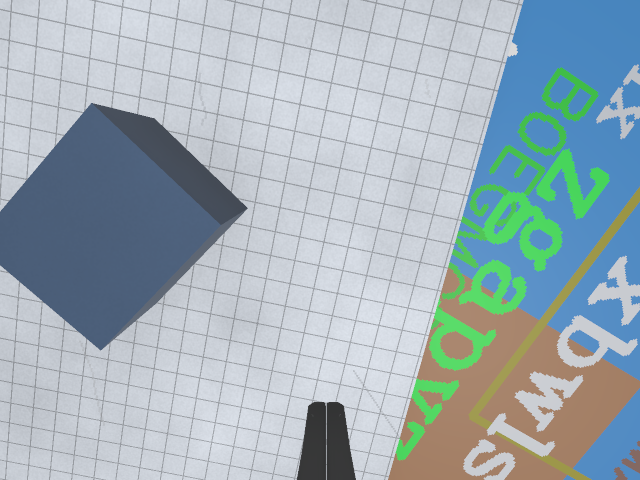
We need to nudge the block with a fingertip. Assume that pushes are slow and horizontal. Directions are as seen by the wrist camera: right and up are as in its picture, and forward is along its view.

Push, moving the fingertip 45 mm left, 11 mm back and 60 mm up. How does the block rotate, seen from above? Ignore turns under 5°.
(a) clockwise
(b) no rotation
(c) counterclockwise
c

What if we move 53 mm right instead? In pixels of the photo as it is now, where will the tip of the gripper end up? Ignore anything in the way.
[505, 409]

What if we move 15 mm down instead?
[326, 459]

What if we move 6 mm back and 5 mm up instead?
[326, 398]
